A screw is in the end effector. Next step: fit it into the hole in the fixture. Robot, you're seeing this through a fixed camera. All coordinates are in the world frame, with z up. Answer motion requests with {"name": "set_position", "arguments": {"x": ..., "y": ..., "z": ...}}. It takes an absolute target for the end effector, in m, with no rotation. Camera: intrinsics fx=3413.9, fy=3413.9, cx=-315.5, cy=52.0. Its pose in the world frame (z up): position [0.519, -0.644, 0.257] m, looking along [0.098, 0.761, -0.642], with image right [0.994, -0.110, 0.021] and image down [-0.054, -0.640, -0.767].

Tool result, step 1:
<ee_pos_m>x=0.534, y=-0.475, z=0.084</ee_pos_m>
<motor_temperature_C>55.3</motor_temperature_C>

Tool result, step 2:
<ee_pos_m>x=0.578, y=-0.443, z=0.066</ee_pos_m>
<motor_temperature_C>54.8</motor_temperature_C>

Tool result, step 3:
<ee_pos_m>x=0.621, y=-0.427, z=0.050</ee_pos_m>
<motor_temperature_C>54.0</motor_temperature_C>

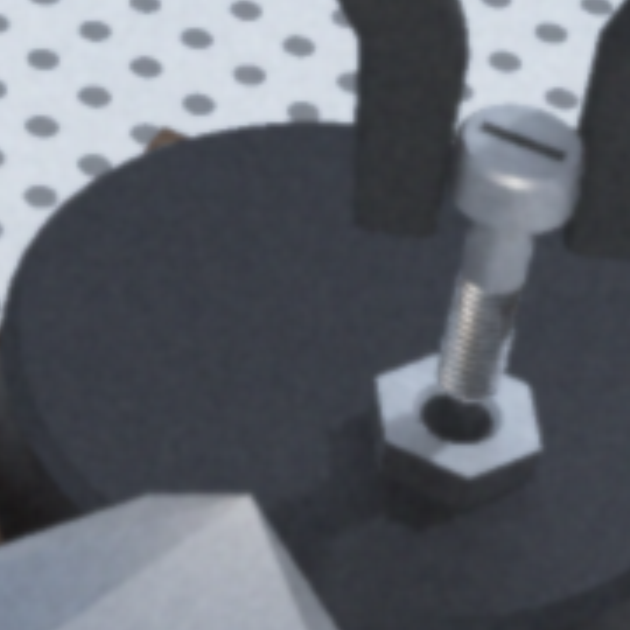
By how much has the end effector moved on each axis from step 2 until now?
x=0.043, y=0.016, z=-0.016

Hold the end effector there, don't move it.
{"name": "set_position", "arguments": {"x": 0.621, "y": -0.427, "z": 0.050}}
